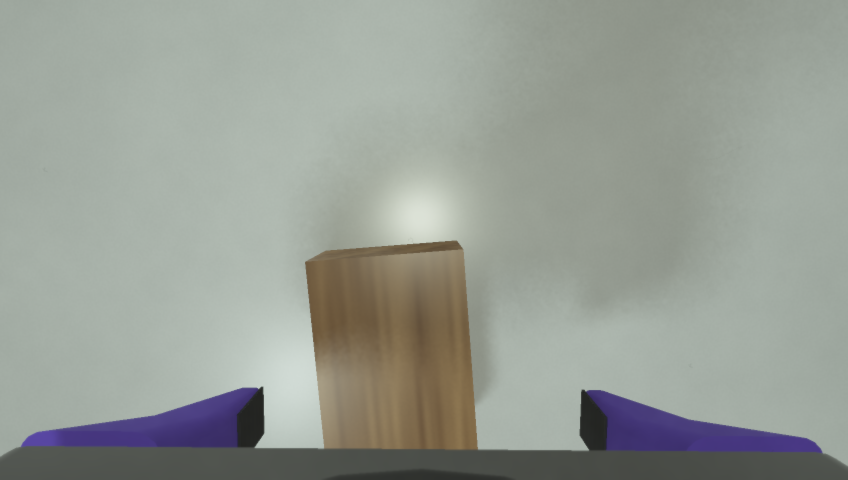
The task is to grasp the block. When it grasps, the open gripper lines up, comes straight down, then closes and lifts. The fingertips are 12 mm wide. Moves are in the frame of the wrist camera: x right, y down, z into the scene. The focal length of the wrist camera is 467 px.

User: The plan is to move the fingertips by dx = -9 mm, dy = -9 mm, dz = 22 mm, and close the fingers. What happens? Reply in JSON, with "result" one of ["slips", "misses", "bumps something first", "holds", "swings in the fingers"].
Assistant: {"result": "holds"}

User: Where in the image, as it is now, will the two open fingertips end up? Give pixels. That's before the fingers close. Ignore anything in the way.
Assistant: (258, 352) and (525, 354)

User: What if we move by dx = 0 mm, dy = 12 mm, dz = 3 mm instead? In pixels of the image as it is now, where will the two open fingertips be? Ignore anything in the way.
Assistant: (267, 451) and (576, 453)
